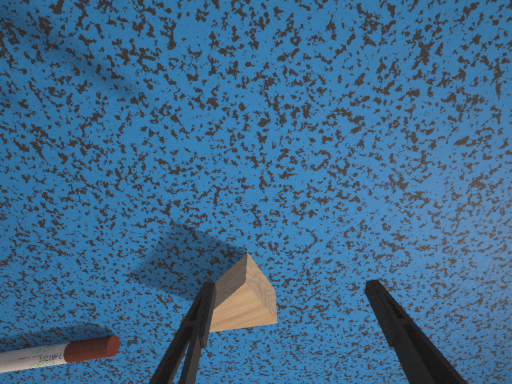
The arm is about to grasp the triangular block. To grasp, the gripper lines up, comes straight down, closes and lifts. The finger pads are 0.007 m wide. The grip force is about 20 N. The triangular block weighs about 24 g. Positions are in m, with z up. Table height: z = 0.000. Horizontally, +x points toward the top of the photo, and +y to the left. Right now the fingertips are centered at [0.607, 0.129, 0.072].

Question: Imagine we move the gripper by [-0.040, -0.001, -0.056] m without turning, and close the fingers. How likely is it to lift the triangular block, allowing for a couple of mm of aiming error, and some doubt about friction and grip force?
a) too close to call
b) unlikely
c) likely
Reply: b

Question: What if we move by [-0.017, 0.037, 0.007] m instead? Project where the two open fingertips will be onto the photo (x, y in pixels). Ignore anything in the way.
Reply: [130, 328] and [277, 327]

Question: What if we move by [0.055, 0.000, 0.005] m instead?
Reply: [203, 170] and [399, 165]

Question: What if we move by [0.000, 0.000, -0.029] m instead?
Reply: [224, 246] and [345, 244]

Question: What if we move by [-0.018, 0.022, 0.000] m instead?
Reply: [170, 316] and [309, 315]

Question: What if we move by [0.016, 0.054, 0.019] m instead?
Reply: [49, 291] and [231, 288]

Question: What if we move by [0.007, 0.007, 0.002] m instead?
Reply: [197, 278] and [351, 275]

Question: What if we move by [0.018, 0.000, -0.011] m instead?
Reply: [217, 238] and [363, 235]

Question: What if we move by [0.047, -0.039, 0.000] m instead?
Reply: [319, 188] and [502, 183]
